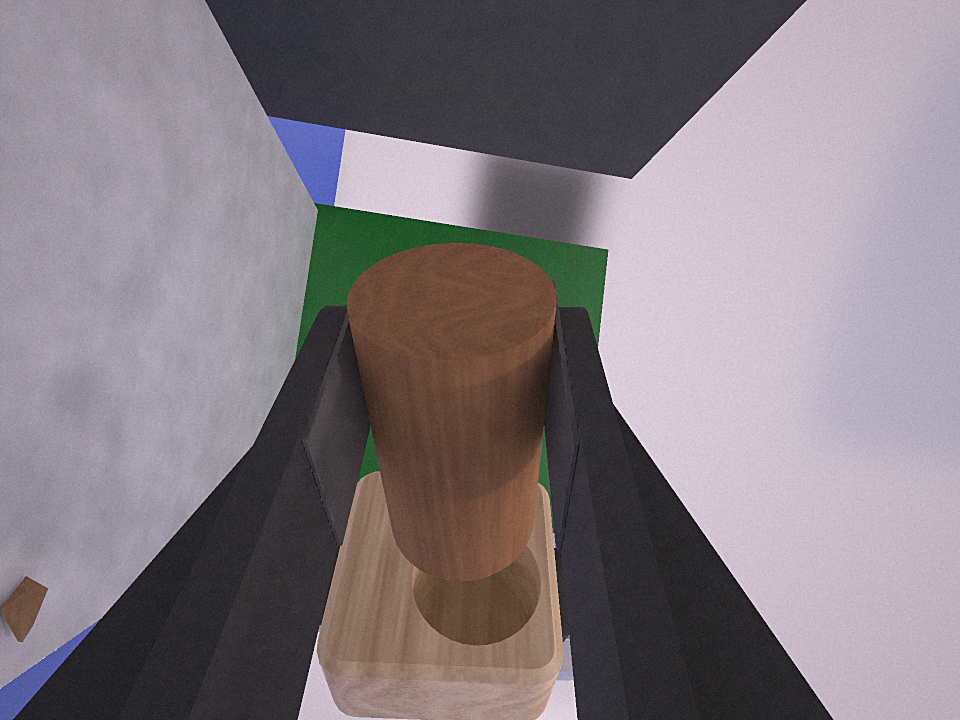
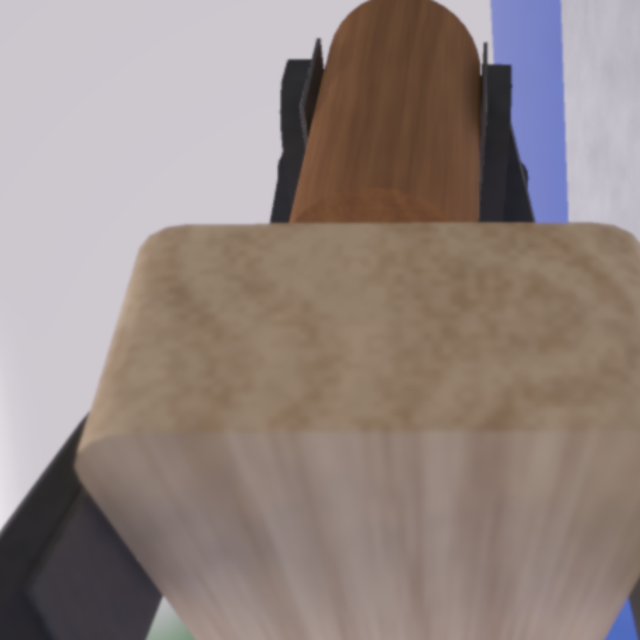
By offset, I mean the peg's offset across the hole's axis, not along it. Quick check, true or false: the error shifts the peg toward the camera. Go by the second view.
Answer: True

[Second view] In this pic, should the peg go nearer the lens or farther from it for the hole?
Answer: Farther

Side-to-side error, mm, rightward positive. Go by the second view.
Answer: 4 mm

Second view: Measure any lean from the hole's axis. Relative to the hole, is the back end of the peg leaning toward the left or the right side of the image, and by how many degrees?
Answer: Toward the right side, 3 degrees

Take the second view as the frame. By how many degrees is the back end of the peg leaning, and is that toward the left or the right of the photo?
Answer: 3°, toward the right.
